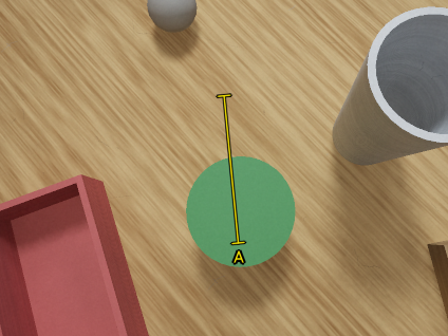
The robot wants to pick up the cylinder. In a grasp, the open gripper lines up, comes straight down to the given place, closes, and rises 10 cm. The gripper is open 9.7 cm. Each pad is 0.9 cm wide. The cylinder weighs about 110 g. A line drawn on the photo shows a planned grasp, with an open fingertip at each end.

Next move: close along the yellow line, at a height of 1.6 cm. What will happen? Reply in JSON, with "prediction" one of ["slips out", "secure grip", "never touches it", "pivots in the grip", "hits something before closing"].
{"prediction": "hits something before closing"}
